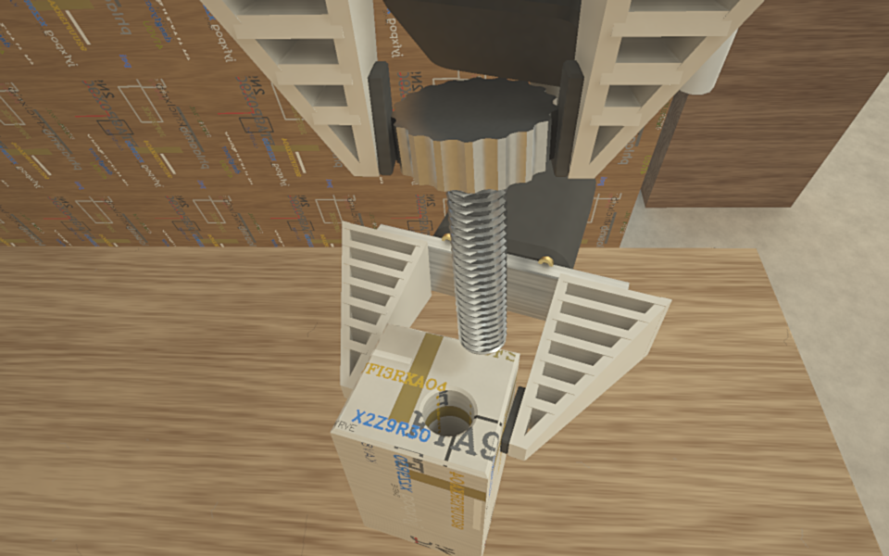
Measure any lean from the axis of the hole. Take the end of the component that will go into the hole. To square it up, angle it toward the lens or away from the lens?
Away from the lens
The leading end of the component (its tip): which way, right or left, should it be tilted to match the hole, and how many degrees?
Left, 3°
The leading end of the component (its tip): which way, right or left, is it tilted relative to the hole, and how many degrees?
Right, 3°
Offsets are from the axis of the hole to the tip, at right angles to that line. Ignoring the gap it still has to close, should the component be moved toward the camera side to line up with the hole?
Yes
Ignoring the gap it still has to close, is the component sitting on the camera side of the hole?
No
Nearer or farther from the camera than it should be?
farther
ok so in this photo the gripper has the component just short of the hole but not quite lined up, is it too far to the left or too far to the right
too far to the right
